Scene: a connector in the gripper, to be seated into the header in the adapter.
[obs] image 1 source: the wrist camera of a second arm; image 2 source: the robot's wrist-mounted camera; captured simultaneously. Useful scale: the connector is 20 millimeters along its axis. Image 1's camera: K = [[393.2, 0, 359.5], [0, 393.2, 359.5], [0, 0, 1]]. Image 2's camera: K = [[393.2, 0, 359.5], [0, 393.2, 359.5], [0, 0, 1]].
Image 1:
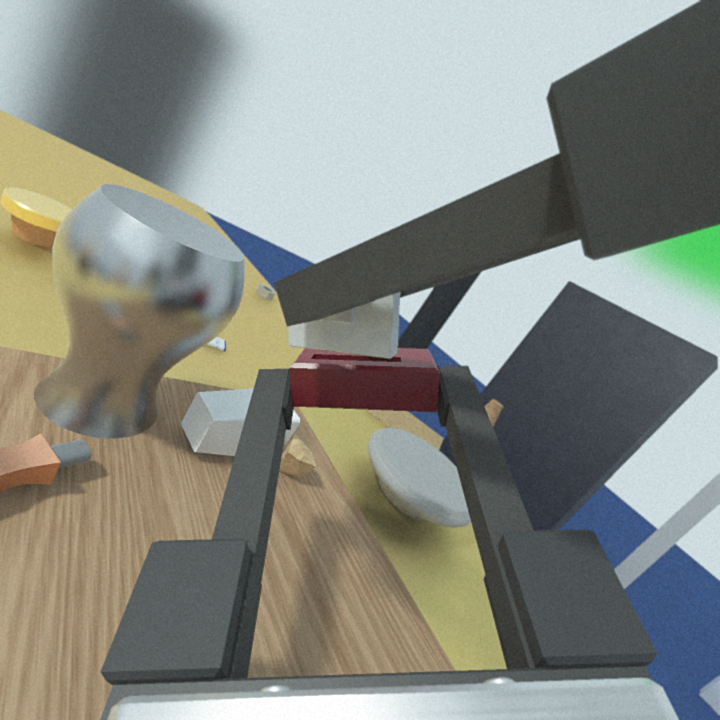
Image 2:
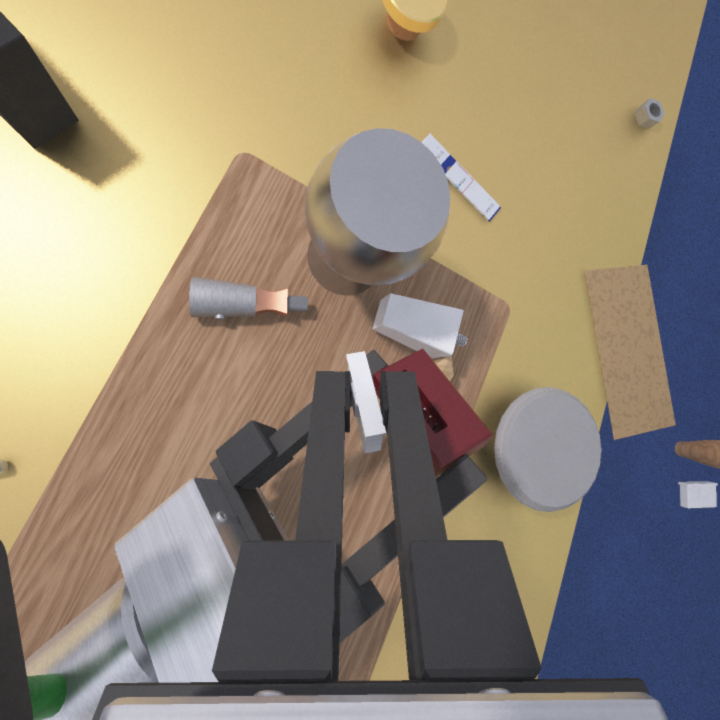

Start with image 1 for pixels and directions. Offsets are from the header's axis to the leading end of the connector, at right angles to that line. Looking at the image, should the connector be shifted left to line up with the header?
No

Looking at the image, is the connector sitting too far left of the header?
Yes

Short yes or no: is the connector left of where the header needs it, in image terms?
Yes

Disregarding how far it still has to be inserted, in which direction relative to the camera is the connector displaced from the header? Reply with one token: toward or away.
toward

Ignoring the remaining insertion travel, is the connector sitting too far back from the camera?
No.
